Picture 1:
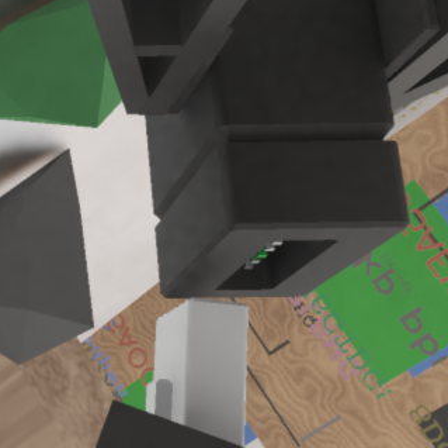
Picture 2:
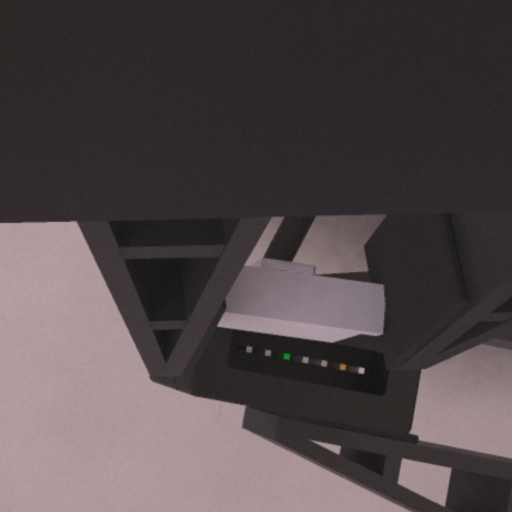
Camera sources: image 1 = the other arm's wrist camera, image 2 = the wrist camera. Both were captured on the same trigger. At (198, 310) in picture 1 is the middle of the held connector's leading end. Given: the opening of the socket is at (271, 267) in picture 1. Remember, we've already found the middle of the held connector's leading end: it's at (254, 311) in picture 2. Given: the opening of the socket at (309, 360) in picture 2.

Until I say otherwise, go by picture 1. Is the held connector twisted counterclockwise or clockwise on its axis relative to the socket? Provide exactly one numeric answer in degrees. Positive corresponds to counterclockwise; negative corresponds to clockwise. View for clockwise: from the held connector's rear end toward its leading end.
2

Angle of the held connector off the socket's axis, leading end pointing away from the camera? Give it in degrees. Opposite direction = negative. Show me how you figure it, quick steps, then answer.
Leading end at (198, 310)
10 mm back along its center line: (194, 424)
If it were straight, that would be at (209, 425)
The difference has a component of 0.6 px farther from the camera
At about 1.09 px/mm, that's 0.6 / 1.09 = 0.6 mm
Its rear end leans asin(0.6 / 10) = 3° that way, so its leading end points closer to the camera
=> -3

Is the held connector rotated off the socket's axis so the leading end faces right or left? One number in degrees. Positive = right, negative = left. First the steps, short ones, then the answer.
Leading end at (198, 310)
10 mm back along its center line: (194, 424)
If it were straight, that would be at (209, 425)
The difference has a component of 15.7 px left
At about 11.5 px/mm, that's 15.7 / 11.5 = 1.4 mm
Its rear end leans asin(1.4 / 10) = 8° that way, so its leading end points right
=> 8

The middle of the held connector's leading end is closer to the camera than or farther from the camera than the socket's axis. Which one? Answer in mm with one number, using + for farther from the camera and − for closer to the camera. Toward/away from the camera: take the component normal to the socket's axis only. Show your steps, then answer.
Picture 1: leading end at (198, 310), socket at (271, 267)
Picture 2: leading end at (254, 311), socket at (309, 360)
Let g be the gap along the axis, d the offset away from picture 1's camera, and s the offset to the right in picture 1
s ≈ -6.6 mm
In picture 1 it looks 3.5 mm out along the axis: 0.98 g + 0.19 d + 0.01 s = 3.5
In picture 2 it looks -7.3 mm out along the axis: 0.35 g - 0.92 d + 0.2 s = -7.3
Solving: g = 2.2 mm, d = 7.3 mm
=> 7.3

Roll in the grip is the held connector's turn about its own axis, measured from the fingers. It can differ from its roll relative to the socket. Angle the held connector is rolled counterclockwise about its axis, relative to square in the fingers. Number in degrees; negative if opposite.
-9

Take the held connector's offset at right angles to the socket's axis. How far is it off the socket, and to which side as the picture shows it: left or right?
6.6 mm to the left

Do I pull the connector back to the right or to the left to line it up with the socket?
right
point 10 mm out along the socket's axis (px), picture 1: (286, 387)
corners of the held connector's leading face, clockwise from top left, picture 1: (155, 317), (189, 296), (249, 302), (207, 323)
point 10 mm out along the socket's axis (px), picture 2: (340, 365)
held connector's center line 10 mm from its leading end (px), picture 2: (276, 301)
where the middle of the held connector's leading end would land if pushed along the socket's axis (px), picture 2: (249, 311)
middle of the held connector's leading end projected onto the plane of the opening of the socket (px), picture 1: (196, 287)
